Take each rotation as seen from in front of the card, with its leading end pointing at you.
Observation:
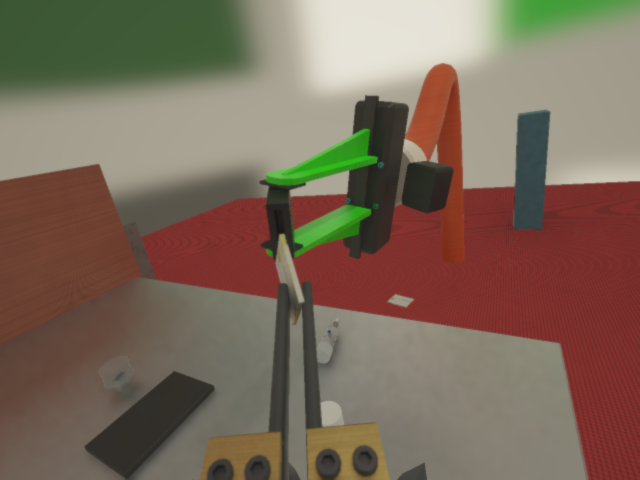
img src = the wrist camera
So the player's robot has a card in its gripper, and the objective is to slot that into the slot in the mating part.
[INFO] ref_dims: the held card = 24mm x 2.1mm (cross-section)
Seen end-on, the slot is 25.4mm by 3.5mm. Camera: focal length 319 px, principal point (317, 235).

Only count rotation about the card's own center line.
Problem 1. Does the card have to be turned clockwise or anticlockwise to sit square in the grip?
clockwise
